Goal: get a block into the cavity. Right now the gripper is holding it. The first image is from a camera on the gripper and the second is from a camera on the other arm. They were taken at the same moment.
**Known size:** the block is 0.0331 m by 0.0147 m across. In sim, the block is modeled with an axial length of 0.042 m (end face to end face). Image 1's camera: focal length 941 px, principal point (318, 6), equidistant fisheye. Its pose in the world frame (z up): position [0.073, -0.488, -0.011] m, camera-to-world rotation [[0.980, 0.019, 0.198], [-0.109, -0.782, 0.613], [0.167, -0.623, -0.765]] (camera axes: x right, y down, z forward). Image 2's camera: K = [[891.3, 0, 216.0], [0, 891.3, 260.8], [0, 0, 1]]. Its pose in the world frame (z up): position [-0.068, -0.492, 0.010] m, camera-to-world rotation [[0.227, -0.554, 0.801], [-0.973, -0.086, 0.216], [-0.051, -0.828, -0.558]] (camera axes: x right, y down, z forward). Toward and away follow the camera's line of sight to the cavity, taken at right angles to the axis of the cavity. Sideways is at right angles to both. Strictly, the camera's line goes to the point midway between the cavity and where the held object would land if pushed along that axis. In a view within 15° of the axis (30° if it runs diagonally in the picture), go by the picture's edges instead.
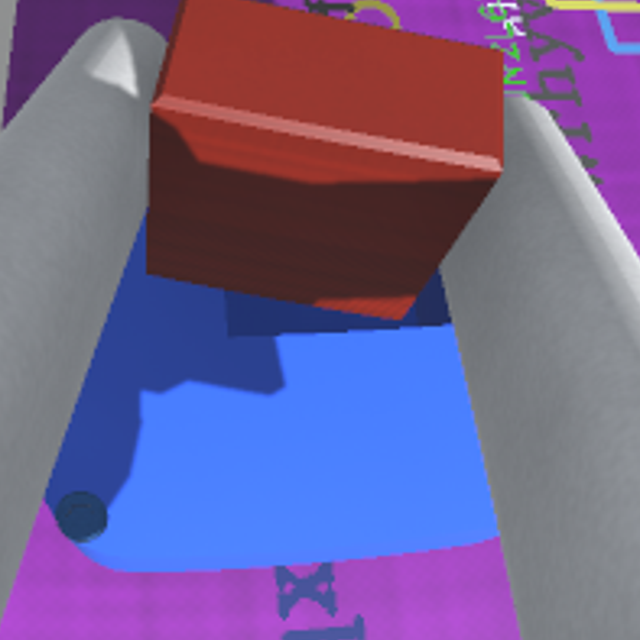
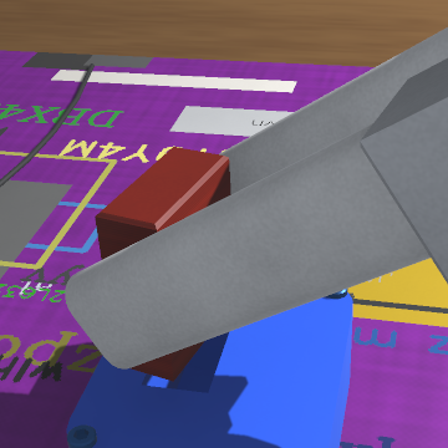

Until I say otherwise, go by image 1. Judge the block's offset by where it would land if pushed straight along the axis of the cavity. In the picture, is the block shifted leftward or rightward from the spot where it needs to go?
It's shifted leftward.
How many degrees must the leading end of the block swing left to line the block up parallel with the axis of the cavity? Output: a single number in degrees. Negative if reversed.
0
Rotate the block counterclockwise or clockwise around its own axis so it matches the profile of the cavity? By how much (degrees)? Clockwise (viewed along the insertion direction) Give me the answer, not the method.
counterclockwise, 13°
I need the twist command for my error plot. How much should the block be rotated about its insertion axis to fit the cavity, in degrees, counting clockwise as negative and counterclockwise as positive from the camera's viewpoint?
13°
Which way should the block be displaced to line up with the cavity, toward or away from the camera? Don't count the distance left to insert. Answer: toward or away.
away
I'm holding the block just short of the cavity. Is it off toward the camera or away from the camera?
It's off toward the camera.
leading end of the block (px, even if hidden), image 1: (280, 251)
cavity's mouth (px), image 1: (345, 277)
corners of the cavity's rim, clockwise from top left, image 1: (220, 228), (450, 221), (470, 323), (227, 337)
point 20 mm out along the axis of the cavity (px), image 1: (375, 218)
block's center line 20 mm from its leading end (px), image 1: (304, 179)
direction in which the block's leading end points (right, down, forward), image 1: [-0.17, 0.63, 0.76]
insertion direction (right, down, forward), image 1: [-0.17, 0.62, 0.76]
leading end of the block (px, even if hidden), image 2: (180, 333)
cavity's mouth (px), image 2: (192, 343)
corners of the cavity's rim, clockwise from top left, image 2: (178, 300), (238, 305), (208, 393), (141, 384)
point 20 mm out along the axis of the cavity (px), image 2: (187, 280)
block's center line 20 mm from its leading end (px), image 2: (173, 265)
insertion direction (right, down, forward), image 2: [0.05, 0.83, 0.56]
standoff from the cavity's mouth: 12 mm
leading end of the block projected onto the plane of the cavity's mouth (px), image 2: (183, 371)
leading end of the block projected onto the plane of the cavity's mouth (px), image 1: (269, 284)
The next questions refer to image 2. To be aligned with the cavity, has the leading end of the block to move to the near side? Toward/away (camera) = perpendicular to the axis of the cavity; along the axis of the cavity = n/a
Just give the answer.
no
